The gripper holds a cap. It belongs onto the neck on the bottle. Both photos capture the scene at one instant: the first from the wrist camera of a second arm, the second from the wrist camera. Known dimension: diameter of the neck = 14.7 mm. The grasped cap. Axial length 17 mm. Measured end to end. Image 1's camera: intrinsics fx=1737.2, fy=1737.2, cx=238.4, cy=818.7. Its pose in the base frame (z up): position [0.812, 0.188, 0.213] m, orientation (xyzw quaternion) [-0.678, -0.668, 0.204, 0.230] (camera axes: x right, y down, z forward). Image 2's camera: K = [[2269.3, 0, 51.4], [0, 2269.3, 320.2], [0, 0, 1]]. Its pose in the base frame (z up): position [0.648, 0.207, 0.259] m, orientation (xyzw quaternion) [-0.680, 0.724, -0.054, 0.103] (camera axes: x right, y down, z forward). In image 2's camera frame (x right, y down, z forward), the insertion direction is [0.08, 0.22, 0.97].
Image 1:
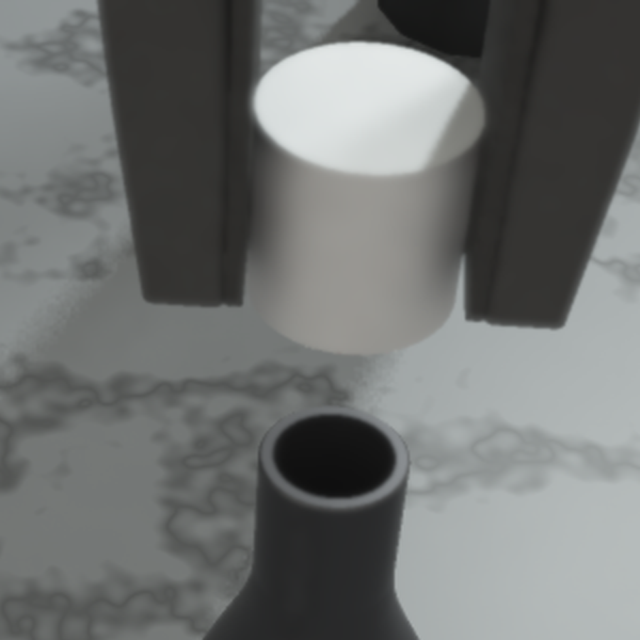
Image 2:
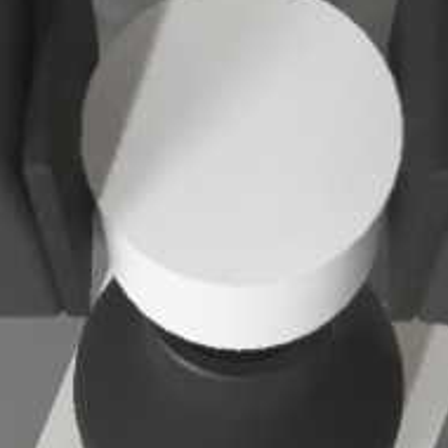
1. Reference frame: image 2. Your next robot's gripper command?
It's lined up and straight, so push it straight on.
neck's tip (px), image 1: (334,455)
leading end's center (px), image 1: (350,289)
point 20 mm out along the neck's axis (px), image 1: (351,281)
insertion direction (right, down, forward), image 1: [-0.03, 0.58, 0.81]
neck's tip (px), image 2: (239,281)
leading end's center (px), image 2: (240,211)
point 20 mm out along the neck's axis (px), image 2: (240,208)
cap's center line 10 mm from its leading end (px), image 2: (240,167)
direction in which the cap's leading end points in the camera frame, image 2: [0.08, 0.22, 0.97]
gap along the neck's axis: 19.2 mm
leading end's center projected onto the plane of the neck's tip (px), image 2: (239,281)
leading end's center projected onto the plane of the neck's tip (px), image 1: (334,455)
